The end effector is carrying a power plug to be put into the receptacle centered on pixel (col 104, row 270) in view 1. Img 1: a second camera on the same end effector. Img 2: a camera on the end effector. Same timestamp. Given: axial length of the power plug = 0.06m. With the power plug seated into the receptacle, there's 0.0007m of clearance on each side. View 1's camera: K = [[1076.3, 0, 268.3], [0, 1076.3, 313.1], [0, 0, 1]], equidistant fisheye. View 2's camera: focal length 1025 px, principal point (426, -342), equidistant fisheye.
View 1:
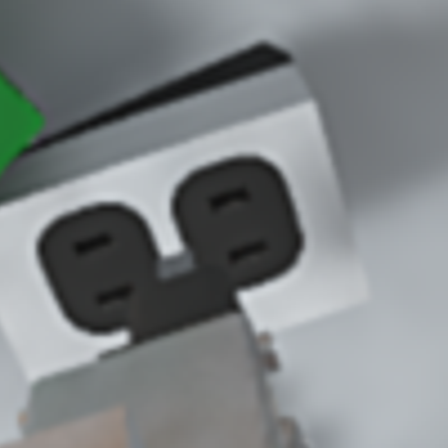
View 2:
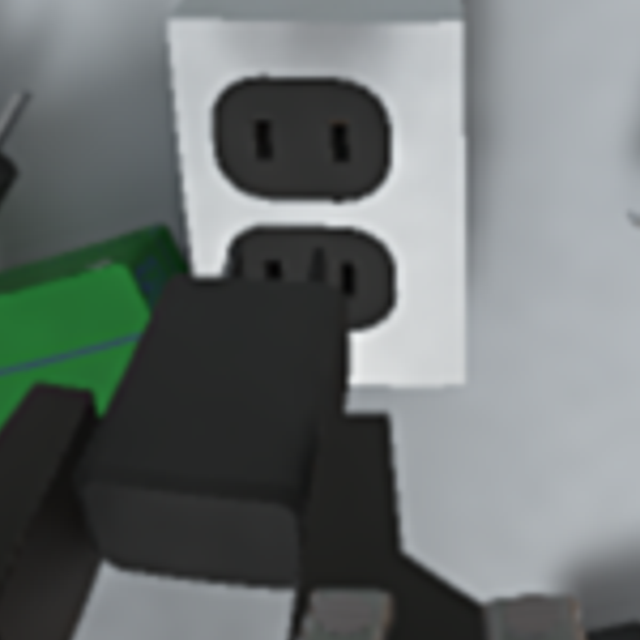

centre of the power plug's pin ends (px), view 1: (186, 284)
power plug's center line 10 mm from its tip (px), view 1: (191, 311)
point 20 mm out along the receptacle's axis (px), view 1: (105, 322)
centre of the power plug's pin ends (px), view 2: (279, 261)
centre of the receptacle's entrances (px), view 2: (311, 280)
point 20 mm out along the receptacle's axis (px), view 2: (296, 347)
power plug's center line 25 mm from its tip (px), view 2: (250, 357)
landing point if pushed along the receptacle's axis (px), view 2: (295, 202)
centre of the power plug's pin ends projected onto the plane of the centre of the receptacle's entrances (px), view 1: (179, 238)
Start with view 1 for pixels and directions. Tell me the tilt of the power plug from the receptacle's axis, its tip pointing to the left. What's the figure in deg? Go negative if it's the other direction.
1
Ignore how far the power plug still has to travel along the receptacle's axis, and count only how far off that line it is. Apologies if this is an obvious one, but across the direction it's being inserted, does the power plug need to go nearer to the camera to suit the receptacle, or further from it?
further
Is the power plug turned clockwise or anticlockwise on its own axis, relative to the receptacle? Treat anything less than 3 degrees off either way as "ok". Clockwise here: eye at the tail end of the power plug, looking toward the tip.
ok
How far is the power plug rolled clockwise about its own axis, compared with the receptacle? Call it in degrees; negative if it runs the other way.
0
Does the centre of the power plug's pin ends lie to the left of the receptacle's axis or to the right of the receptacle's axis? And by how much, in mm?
right, 15.5 mm
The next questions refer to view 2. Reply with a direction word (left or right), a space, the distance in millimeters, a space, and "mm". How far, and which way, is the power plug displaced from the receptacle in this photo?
left 5.6 mm
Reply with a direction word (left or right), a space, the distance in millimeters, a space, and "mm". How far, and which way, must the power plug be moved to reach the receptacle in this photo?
right 5.6 mm
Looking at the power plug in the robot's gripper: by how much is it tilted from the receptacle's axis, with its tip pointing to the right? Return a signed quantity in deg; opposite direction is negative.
1
